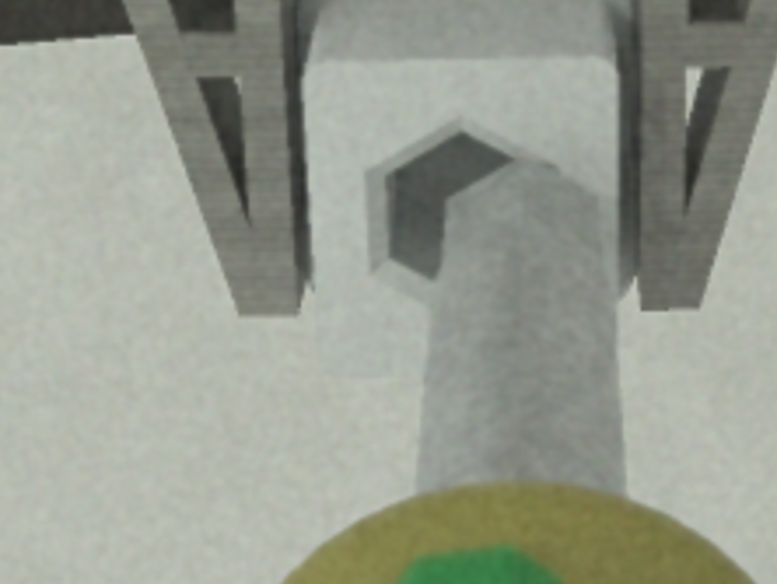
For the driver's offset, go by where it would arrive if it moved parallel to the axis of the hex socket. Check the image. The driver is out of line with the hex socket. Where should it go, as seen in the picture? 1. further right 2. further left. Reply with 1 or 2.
2
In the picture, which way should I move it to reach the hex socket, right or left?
left
